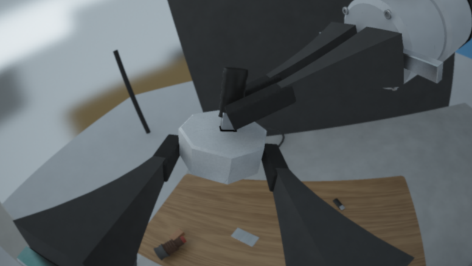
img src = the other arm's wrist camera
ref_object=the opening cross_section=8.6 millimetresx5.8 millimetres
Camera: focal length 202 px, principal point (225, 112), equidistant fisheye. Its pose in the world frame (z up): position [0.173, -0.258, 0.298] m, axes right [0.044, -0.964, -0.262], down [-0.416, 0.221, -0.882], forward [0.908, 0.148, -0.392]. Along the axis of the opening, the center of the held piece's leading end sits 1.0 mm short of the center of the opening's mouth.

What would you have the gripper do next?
It's lined up and straight, so push it straight in.
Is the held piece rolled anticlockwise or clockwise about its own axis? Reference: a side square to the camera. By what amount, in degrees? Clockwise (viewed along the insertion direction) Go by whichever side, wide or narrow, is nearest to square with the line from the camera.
Can't tell exactly from this view: somewhere between 2° clockwise and 27° anticlockwise. I'd look again from closer, or from another side.
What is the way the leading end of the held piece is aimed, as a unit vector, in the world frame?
[0.00, 0.37, -0.93]
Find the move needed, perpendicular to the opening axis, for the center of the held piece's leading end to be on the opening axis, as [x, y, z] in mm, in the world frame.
[0.1, 0.2, 0.1]
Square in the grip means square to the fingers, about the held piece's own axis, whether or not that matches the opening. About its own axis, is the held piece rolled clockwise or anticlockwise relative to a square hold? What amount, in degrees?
Hard to tell from this view: probably between 26° clockwise and 4° anticlockwise. I'd look again from closer, or from another side.
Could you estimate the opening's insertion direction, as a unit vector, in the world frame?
[0.00, 0.37, -0.93]
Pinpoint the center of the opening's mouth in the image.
(228, 128)
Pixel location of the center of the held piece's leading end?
(228, 127)
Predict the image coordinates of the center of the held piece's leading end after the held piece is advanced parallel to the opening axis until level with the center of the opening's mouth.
(228, 128)
